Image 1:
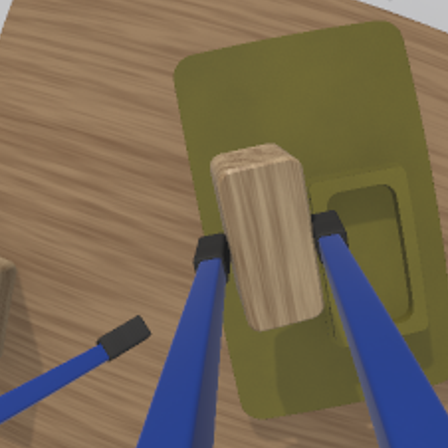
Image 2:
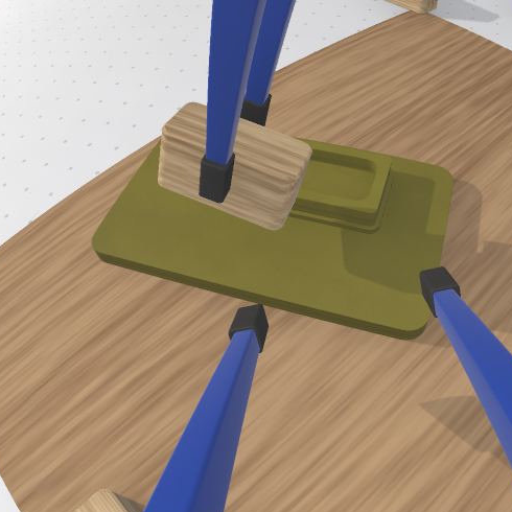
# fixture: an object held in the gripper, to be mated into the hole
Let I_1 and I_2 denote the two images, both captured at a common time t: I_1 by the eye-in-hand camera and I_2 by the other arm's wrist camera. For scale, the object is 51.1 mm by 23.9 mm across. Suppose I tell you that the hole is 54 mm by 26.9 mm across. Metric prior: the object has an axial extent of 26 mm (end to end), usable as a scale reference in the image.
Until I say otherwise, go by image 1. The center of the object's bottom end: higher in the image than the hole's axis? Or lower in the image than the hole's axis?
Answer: higher
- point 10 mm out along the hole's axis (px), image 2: (313, 152)
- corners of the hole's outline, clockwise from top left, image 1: (324, 194), (394, 181), (415, 319), (348, 334)
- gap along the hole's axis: 18.2 mm
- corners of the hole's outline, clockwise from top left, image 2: (268, 141), (379, 161), (366, 203), (247, 178)
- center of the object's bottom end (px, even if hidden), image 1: (258, 222)
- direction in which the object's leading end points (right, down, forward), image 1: [-0.16, -0.29, 0.94]
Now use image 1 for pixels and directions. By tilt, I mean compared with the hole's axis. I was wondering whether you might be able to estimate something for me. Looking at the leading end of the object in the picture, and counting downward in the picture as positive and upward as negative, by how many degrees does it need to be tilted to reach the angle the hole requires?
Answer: +13°
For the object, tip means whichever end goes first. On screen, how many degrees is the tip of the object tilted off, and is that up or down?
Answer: 13°, up
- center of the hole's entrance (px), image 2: (314, 169)
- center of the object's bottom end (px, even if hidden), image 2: (227, 190)
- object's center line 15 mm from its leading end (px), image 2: (233, 160)
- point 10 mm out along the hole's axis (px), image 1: (377, 263)
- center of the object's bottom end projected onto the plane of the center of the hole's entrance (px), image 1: (260, 218)
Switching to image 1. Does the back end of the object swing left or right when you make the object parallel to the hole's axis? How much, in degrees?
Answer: 12° left
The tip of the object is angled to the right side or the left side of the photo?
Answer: It is angled to the left side.
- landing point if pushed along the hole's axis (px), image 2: (233, 221)
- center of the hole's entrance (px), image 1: (372, 259)
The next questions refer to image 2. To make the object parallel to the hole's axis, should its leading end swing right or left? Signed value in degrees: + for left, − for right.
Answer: -18
